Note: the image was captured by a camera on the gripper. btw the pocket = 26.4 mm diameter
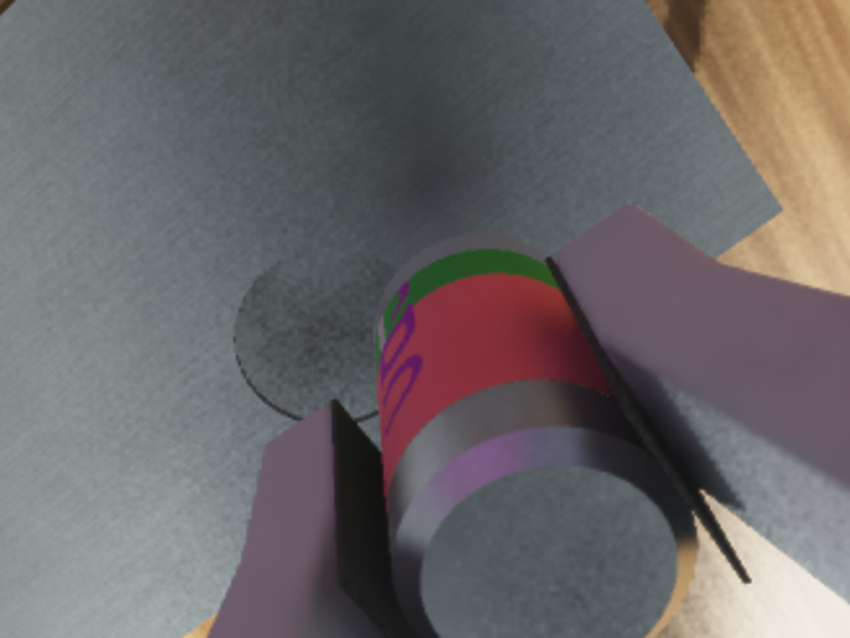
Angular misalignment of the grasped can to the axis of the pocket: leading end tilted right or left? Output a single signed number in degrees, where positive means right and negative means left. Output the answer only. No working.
1
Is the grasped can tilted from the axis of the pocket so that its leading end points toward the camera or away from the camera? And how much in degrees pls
2° away
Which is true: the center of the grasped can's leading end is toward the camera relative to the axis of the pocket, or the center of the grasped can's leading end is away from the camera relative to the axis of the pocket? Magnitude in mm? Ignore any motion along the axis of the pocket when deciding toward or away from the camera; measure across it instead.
9.1 mm toward
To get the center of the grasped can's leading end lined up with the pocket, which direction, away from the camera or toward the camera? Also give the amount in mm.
9.1 mm away
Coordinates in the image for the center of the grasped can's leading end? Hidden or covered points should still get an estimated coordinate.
(473, 326)
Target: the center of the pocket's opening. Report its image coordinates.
(331, 340)
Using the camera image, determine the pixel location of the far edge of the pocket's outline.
(346, 425)
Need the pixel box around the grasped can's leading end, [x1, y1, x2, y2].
[390, 246, 557, 401]
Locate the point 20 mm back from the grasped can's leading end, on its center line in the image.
(496, 402)
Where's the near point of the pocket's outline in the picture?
(314, 249)
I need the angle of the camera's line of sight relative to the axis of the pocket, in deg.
24
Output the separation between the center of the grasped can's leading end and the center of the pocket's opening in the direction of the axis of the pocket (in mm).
23.3
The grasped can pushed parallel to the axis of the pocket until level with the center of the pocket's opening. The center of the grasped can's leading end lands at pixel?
(452, 256)
